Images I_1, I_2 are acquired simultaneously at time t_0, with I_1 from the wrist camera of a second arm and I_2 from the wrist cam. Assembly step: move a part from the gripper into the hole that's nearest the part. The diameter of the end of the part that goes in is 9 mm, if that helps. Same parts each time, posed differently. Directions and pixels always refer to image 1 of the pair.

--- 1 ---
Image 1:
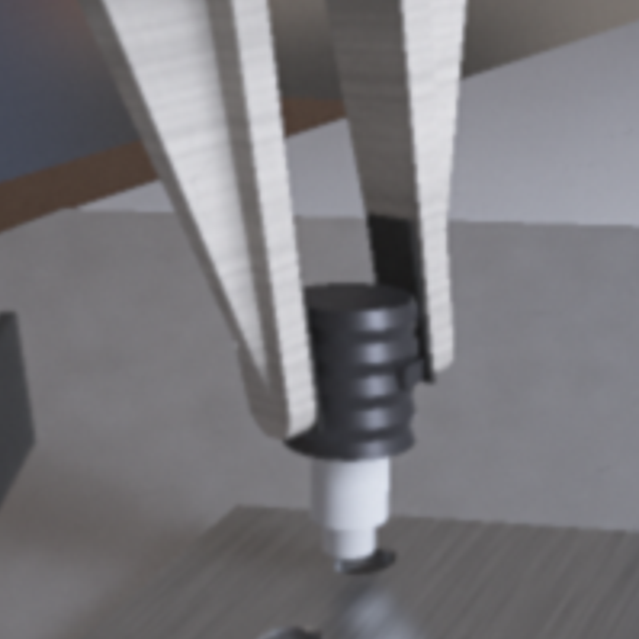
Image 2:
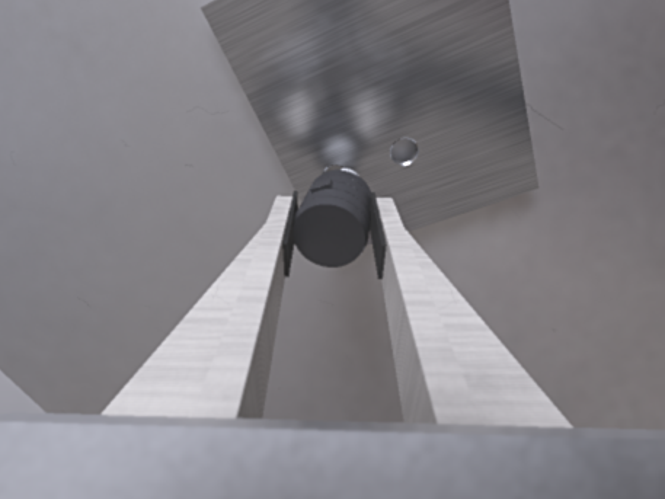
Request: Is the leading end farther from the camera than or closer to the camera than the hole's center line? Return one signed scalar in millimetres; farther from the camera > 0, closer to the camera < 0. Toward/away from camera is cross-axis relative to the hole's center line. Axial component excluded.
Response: -3.5
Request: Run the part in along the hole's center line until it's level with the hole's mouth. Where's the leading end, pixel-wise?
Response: (352, 571)
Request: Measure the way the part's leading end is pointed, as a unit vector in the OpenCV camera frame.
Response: [-0.04, 0.96, 0.28]

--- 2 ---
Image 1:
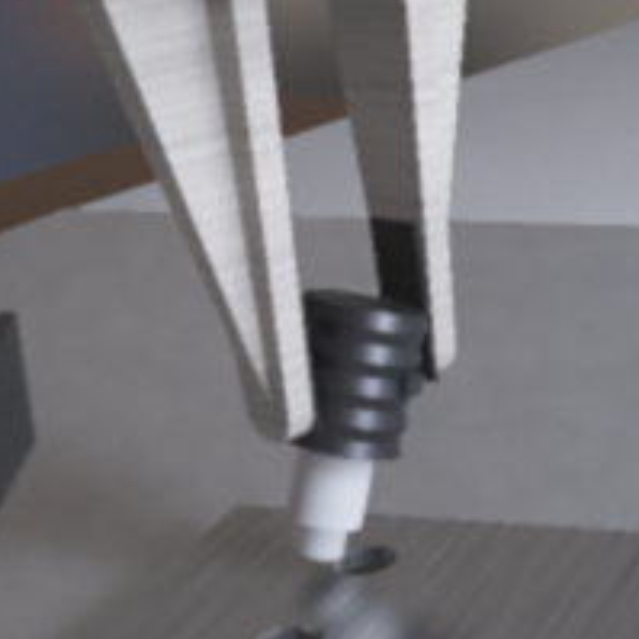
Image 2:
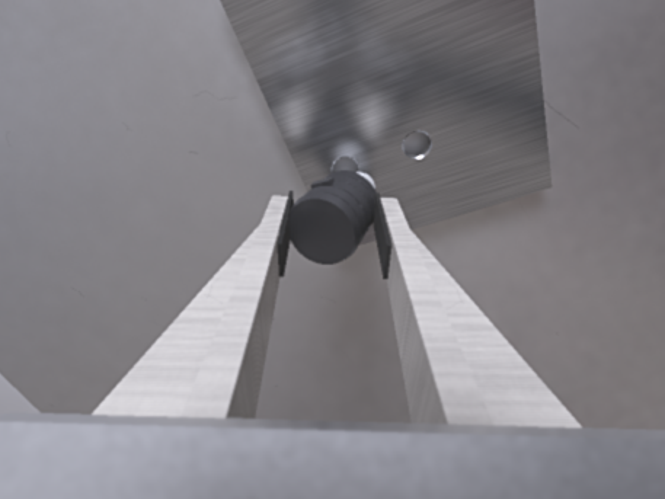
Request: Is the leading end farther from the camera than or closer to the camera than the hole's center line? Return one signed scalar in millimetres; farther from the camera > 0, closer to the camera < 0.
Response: -0.7
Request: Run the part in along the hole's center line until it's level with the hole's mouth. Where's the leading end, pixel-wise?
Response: (319, 570)
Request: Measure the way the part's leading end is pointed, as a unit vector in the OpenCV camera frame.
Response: [-0.20, 0.97, 0.15]

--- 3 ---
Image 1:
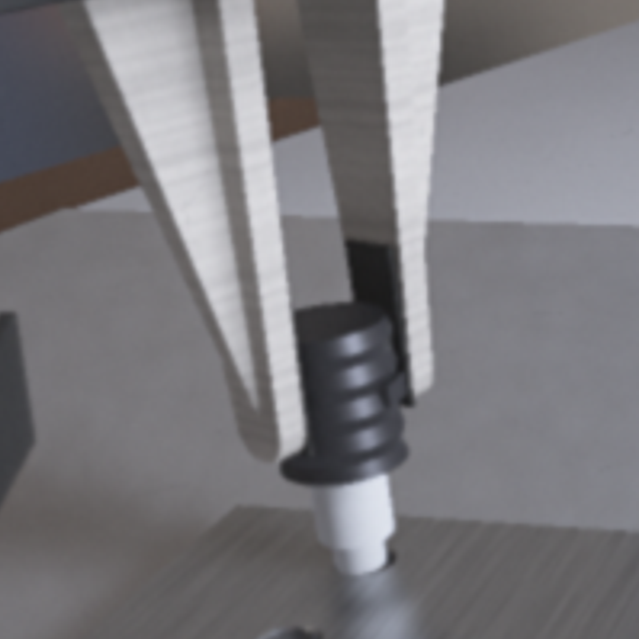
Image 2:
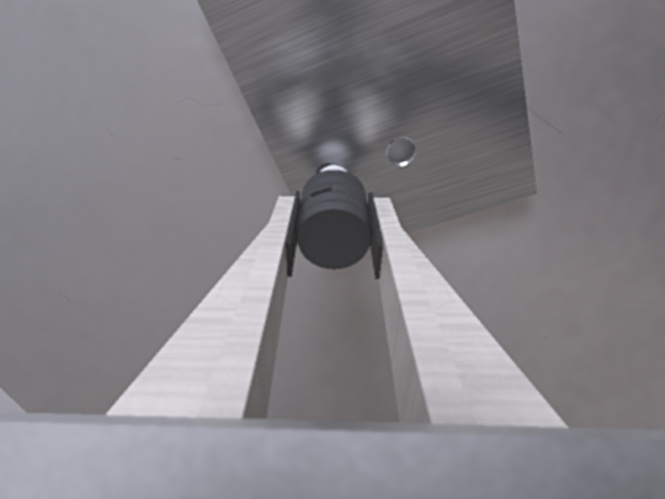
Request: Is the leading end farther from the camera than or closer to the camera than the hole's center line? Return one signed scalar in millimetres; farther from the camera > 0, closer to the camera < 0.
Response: -1.2
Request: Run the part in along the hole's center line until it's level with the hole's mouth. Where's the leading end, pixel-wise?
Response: (360, 564)
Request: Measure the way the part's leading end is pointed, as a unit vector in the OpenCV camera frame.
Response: [0.11, 0.93, 0.34]
